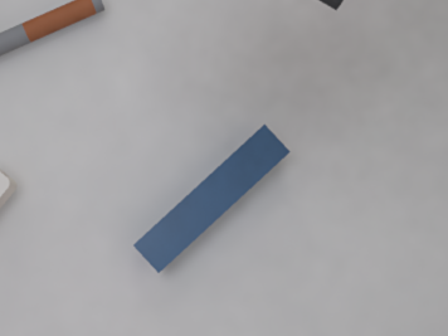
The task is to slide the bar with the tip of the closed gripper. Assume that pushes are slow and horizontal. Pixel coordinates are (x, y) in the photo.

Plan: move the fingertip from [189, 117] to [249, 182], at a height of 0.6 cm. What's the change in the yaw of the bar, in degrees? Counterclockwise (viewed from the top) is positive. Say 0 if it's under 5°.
-33
